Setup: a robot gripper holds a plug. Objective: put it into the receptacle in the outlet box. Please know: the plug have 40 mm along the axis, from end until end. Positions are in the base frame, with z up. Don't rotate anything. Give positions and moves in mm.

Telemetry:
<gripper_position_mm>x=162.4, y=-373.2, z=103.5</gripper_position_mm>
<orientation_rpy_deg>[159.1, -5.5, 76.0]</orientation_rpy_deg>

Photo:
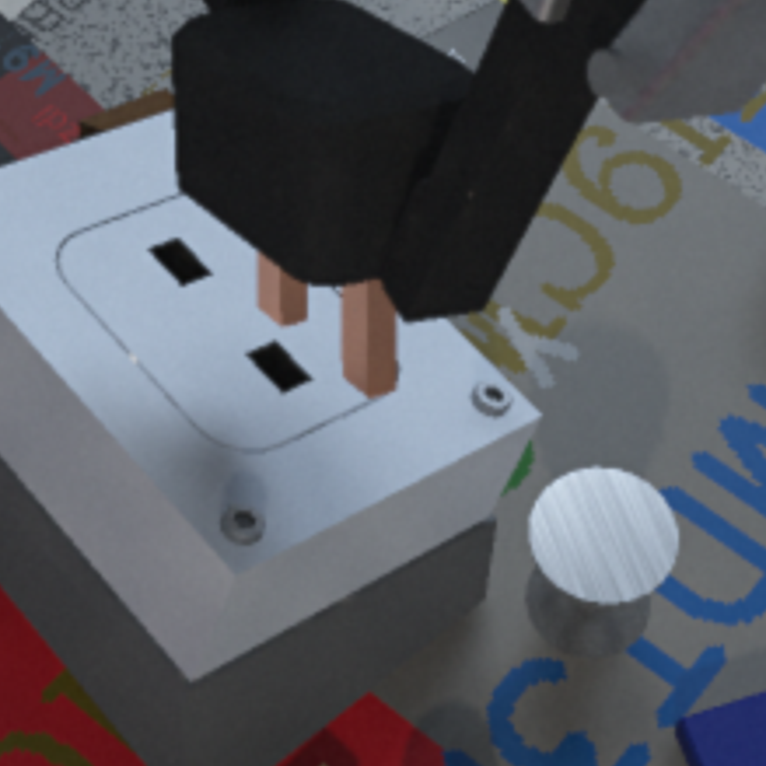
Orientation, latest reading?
[159.1, -5.5, 76.0]
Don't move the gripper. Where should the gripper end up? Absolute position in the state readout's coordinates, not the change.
x=162.4, y=-373.2, z=103.5
